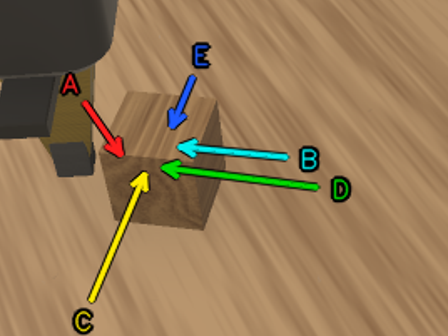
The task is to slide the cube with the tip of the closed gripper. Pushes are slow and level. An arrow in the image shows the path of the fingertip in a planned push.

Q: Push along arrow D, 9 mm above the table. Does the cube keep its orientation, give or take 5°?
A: No
